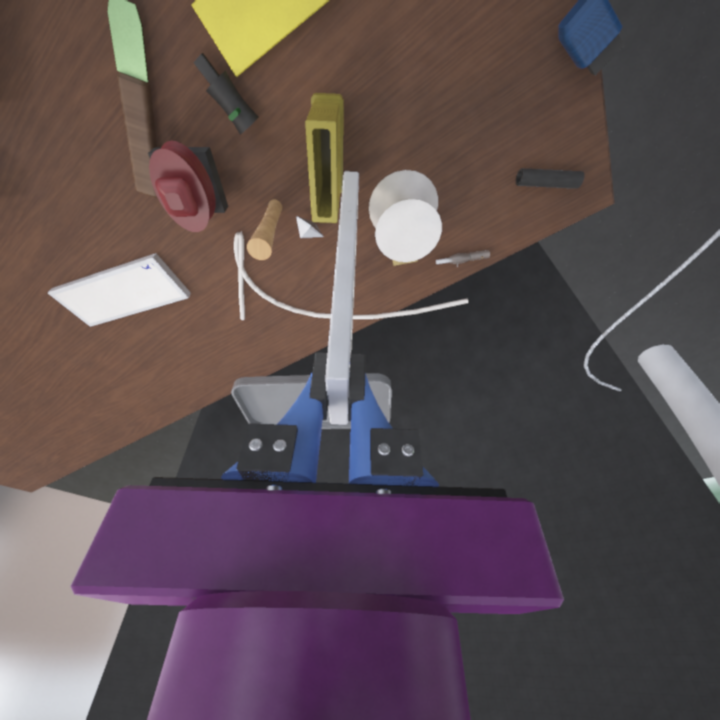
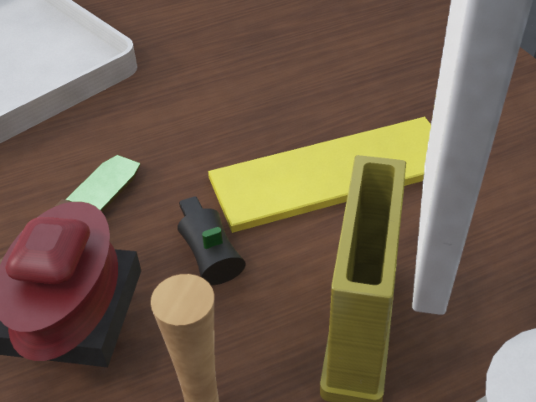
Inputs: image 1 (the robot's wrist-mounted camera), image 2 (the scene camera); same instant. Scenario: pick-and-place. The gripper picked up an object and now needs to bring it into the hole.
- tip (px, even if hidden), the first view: [350, 210]
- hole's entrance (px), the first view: [323, 177]
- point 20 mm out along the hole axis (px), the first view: [320, 190]
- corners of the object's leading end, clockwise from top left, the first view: [344, 171], [358, 172], [355, 241], [344, 241]
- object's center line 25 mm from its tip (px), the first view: [349, 236]
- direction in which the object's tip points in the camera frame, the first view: [0.03, -0.86, 0.51]
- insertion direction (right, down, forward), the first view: [0.00, -0.75, 0.66]
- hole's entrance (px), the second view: [372, 218]
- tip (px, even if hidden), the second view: [434, 233]
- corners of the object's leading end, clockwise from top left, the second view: [426, 163], [452, 166], [443, 314], [413, 310]
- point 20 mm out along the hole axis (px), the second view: [377, 172]
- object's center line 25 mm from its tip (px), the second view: [445, 182]
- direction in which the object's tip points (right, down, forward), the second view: [0.09, 0.56, 0.82]
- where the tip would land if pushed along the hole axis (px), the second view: [428, 261]
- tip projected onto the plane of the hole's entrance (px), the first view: [351, 201]
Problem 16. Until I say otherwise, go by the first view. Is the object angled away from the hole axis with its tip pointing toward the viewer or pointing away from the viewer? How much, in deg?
11° toward
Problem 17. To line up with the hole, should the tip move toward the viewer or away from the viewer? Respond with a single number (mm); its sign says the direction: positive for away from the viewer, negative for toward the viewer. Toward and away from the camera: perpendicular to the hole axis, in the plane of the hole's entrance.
-12.3
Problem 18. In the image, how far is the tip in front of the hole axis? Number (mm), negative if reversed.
-12.3
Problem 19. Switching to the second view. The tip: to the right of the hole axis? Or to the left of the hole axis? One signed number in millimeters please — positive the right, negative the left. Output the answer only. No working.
+18.9
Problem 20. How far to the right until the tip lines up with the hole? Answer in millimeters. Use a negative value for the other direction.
-18.9
